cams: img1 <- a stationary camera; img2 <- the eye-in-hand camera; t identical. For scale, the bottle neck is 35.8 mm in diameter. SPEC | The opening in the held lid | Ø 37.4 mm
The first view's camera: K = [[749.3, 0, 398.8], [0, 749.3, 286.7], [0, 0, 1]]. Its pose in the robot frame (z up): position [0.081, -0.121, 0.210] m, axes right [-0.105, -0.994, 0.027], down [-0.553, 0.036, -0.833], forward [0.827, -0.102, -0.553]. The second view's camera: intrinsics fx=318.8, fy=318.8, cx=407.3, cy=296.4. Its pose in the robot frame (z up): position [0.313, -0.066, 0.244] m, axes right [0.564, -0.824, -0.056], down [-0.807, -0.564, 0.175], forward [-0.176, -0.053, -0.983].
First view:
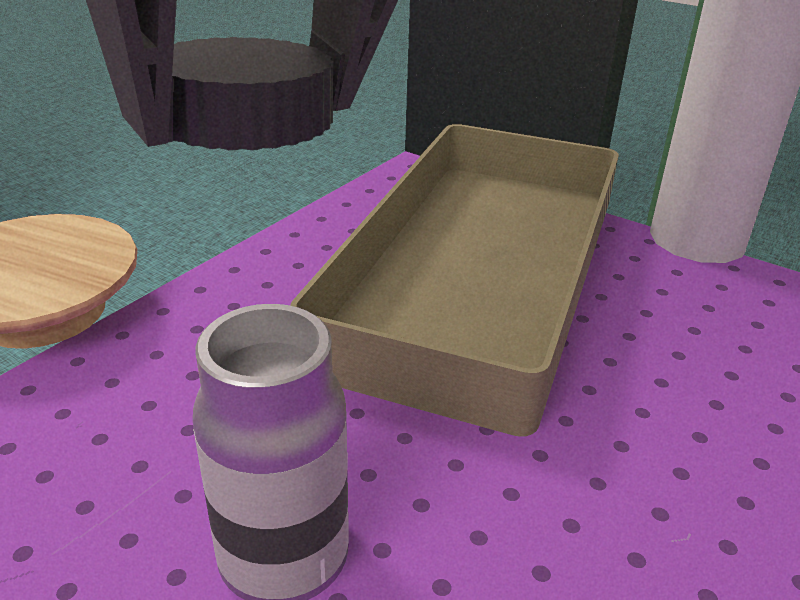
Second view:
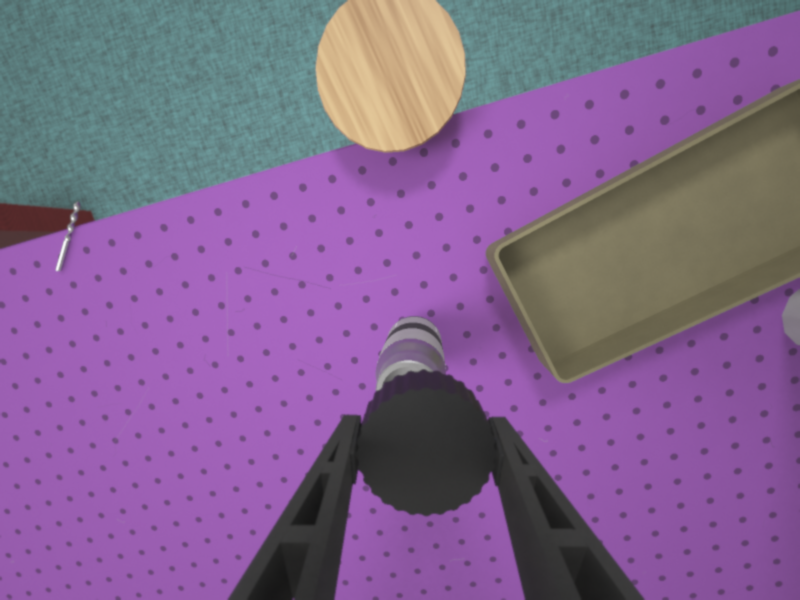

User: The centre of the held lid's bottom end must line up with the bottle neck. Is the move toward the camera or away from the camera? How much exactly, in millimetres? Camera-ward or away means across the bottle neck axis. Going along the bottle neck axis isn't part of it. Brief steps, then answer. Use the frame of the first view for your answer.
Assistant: The first view: leading end at (244, 119), bottle neck at (264, 340)
The second view: leading end at (423, 427), bottle neck at (408, 392)
Let g be the gap along the axis, d the offset away from the first view's camera, and s the offset to the right in the first view
s ≈ 0.1 mm
In the first view it looks 54.3 mm out along the axis: 0.8 g + 0.61 d = 54.3
In the second view it looks 11.0 mm out along the axis: 0.45 g - 0.82 d + 0.34 s = 11.0
Solving: g = 55.0 mm, d = 16.8 mm
Answer: 16.8 mm toward
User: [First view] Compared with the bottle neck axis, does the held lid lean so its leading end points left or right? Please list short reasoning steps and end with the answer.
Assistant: Leading end at (244, 119)
10 mm back along its center line: (242, 78)
If it were straight, that would be at (240, 78)
The difference has a component of 1.6 px right
At about 4.29 px/mm, that's 1.6 / 4.29 = 0.4 mm
Its back end leans asin(0.4 / 10) = 2° that way, so its leading end points left
Answer: left
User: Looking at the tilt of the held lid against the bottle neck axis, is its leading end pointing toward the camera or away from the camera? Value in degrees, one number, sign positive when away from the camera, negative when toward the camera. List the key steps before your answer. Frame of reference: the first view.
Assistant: If it were straight, the held lid would be seen about 69° from end-on
It's seen about 72° from end-on
Its back end leans 72 - 69 = 3° away from the camera, so its leading end points toward the camera
Answer: -3
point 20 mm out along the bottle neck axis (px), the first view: (258, 277)
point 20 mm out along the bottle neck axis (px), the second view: (406, 412)
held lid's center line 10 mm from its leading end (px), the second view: (425, 444)
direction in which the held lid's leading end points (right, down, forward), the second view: [0.00, -0.15, 0.99]
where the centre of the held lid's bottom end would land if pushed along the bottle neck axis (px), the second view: (424, 366)
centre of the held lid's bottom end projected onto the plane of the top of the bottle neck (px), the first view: (261, 304)
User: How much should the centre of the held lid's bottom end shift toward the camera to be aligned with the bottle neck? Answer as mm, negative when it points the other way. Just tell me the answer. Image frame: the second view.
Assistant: -15.5
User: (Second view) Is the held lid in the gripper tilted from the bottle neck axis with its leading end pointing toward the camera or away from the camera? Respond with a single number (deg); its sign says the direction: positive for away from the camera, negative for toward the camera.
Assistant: +2
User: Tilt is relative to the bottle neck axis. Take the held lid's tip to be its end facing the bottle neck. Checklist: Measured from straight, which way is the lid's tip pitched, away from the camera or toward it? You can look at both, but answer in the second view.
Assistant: The tip is pitched 2° away from the camera.
